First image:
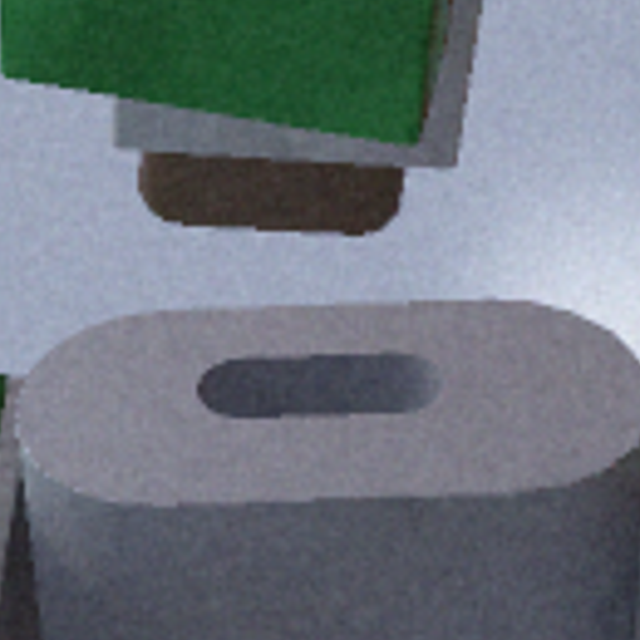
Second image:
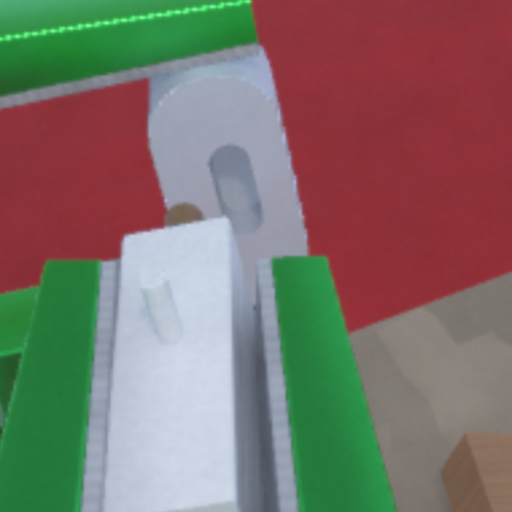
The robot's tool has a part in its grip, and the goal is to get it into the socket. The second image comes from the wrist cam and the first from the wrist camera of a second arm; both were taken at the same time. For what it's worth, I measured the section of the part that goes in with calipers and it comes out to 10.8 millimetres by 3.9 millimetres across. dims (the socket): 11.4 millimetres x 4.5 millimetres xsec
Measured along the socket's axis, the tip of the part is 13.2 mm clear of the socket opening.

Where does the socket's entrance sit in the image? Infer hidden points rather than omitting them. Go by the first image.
(320, 385)
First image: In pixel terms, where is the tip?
(269, 203)
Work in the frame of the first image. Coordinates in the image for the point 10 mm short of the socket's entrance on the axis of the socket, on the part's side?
(316, 203)
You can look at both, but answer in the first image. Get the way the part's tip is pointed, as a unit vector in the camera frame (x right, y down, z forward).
[-0.10, 0.78, 0.61]
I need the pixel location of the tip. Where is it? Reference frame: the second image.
(192, 243)
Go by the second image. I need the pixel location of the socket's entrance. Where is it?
(236, 190)
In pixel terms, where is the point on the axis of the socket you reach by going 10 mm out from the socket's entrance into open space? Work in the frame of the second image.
(241, 235)
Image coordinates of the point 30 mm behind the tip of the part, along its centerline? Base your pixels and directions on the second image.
(188, 467)
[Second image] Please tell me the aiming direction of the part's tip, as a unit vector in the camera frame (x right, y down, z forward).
[-0.01, -0.56, 0.83]
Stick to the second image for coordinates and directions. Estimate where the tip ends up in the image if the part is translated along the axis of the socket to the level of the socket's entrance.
(190, 183)
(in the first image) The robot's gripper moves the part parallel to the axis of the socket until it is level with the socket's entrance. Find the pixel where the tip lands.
(278, 452)
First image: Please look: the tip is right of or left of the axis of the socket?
left
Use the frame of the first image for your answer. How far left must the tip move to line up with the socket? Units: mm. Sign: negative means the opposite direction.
-2.0
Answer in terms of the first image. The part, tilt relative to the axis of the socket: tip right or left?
left
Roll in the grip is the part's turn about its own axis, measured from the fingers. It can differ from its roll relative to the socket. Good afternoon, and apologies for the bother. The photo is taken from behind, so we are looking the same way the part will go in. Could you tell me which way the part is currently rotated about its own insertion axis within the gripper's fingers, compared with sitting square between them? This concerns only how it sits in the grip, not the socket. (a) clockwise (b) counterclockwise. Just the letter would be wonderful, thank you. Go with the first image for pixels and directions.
b
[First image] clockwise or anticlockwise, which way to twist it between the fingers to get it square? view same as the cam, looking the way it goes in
clockwise
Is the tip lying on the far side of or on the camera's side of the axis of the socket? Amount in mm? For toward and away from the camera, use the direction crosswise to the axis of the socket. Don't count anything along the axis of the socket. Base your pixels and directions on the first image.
camera's side, 4.8 mm
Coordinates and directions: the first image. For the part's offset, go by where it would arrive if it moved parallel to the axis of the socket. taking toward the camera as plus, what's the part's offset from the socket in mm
+4.8 mm
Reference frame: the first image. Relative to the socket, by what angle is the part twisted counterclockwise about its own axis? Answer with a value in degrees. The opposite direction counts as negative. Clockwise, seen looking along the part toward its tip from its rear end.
0
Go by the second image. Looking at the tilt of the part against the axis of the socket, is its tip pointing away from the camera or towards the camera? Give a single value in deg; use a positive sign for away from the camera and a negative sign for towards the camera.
-7
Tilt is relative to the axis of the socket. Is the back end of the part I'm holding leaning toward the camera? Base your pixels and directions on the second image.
No.
